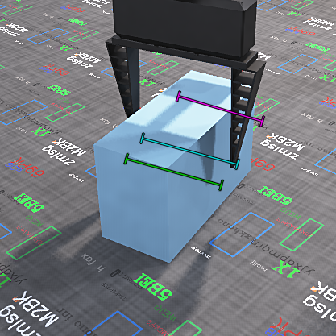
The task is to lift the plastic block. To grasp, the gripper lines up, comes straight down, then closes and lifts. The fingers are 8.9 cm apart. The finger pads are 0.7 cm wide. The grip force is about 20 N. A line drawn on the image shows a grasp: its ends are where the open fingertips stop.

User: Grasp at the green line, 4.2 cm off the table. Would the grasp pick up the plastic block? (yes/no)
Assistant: yes
